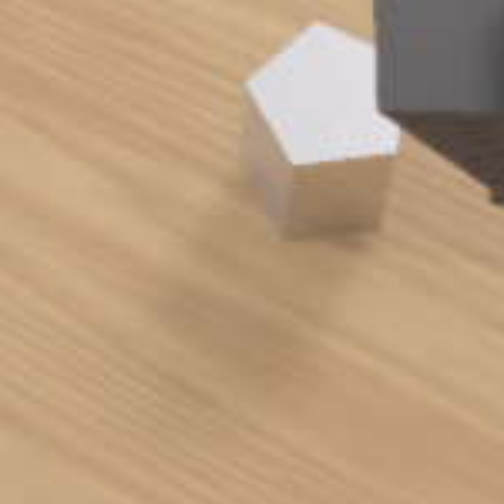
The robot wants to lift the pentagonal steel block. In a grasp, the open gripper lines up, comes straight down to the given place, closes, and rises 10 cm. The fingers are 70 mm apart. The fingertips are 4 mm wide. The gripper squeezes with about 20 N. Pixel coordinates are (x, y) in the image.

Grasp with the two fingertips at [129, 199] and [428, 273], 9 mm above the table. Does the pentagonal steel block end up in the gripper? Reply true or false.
false
